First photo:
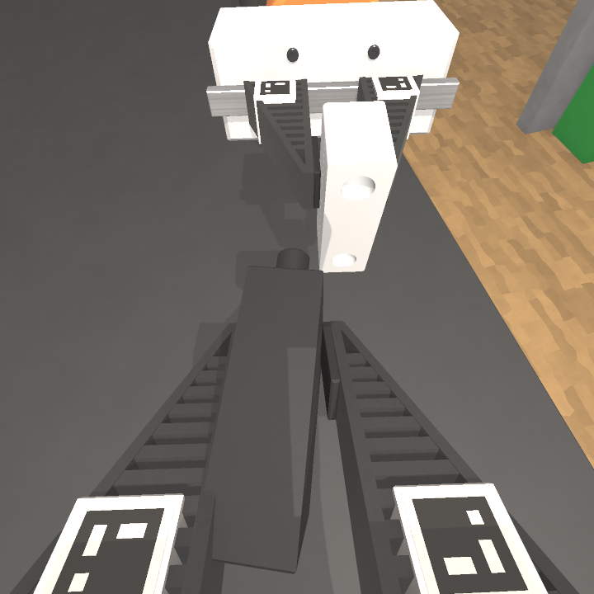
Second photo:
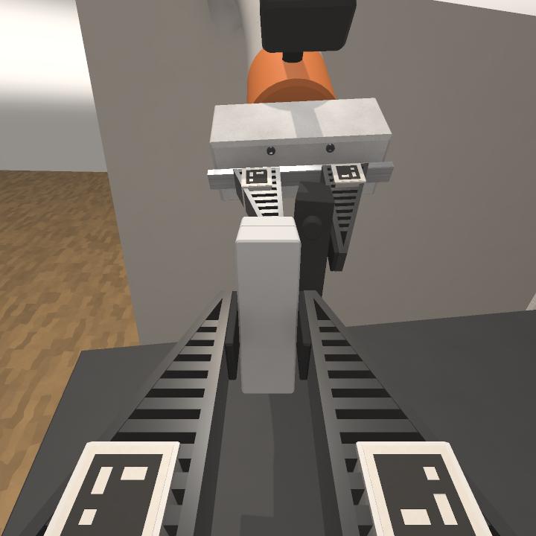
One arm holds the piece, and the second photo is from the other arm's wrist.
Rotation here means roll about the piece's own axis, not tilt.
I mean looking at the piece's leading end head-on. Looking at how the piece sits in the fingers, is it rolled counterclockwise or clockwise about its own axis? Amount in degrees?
5.1 deg clockwise
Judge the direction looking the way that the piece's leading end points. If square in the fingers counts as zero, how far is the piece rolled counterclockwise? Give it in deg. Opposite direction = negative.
5.1
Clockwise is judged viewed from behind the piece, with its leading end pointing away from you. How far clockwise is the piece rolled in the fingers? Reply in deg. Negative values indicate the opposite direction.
-5.1
